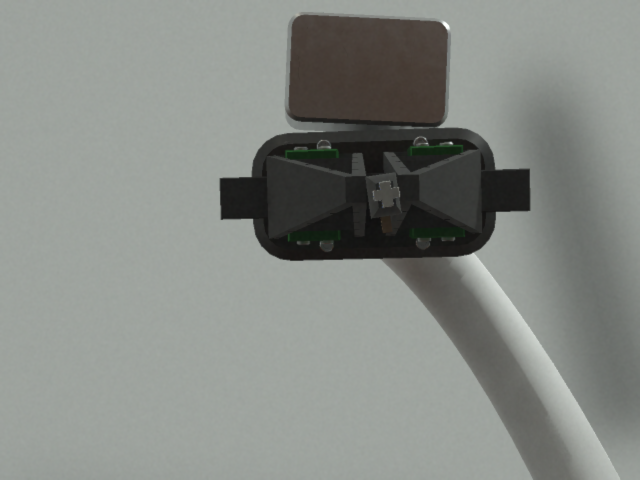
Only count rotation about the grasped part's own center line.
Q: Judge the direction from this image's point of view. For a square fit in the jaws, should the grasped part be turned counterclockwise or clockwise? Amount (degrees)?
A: 7 degrees clockwise
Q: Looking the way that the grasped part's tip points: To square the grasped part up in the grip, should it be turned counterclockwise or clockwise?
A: counterclockwise
